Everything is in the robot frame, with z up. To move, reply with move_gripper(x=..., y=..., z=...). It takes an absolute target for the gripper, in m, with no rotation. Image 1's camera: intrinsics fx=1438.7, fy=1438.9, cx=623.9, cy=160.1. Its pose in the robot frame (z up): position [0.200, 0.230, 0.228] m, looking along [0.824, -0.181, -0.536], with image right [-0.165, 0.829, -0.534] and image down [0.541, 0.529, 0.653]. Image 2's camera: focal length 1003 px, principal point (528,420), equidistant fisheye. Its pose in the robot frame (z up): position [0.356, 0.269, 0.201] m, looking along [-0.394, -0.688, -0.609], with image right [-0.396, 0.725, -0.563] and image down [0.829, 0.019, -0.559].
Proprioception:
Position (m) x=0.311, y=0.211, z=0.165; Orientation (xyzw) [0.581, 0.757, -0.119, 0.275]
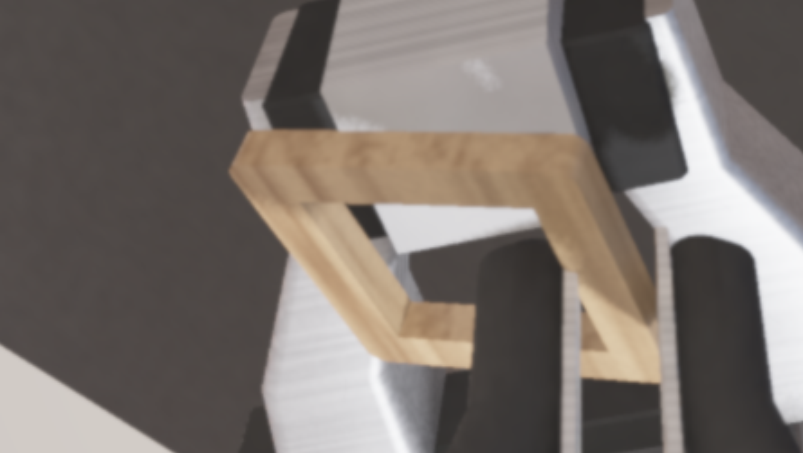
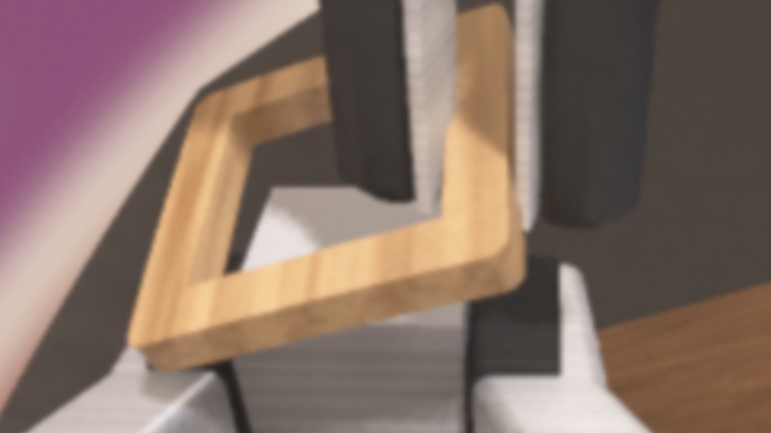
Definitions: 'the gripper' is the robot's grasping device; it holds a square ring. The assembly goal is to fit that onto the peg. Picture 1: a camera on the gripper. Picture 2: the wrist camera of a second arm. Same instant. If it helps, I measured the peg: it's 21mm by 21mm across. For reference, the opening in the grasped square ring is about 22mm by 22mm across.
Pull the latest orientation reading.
[0.581, 0.757, -0.119, 0.275]
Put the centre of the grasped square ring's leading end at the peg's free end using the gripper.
move_gripper(x=0.311, y=0.205, z=0.158)
